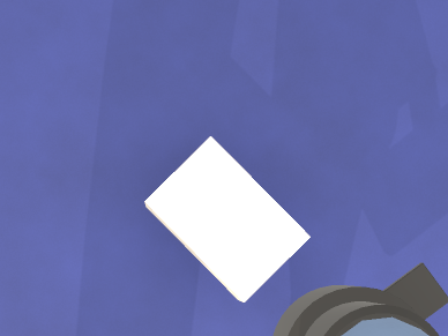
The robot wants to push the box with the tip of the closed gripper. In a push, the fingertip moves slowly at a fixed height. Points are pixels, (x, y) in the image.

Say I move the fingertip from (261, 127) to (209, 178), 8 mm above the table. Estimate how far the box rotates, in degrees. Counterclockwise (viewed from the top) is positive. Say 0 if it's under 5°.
29
